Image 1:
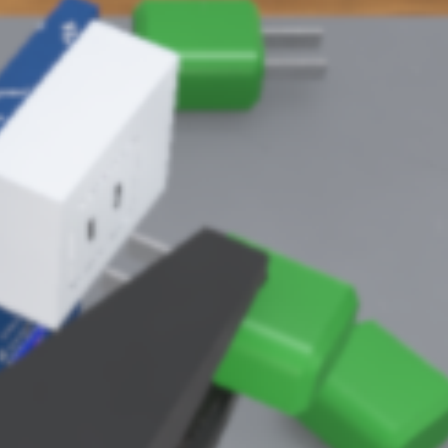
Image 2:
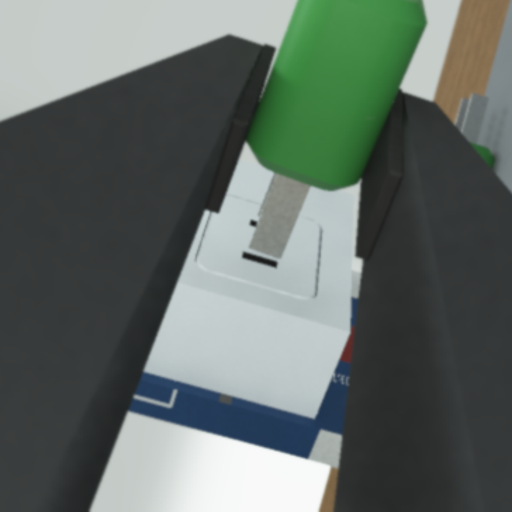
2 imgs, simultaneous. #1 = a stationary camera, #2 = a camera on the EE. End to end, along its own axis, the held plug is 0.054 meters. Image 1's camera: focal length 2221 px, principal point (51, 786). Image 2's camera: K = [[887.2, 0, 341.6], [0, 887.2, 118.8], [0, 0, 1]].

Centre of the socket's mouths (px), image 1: (104, 212)
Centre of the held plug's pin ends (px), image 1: (114, 260)
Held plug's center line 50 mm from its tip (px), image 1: (317, 348)
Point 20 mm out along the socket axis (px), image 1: (182, 246)
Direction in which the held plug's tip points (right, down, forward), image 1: [-0.89, -0.43, 0.17]
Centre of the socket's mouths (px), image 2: (263, 242)
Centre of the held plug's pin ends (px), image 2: (268, 236)
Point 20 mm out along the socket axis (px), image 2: (291, 160)
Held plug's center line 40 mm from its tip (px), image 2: (344, 47)
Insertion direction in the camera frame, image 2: [-0.32, 0.87, 0.39]
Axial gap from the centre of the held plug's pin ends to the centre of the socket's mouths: 9.2 mm
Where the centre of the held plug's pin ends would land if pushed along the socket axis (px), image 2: (255, 275)
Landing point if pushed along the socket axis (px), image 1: (78, 244)
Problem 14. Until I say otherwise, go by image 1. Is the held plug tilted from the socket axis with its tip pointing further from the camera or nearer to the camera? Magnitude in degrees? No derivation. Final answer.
Nearer, 4 deg
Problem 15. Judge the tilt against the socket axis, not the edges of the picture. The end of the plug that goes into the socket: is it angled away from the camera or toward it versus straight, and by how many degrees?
Toward the camera, 4°
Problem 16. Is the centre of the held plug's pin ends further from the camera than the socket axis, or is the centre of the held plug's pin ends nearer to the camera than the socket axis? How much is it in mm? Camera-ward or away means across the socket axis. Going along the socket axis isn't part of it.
Nearer, 8.2 mm
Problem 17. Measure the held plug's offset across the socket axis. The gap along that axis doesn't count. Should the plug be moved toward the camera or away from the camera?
away from the camera
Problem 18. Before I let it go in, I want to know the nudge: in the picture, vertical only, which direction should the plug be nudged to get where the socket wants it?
Up
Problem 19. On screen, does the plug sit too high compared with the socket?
No
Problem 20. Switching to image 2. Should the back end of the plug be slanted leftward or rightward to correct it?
It should be slanted leftward.
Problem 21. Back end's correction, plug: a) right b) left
b
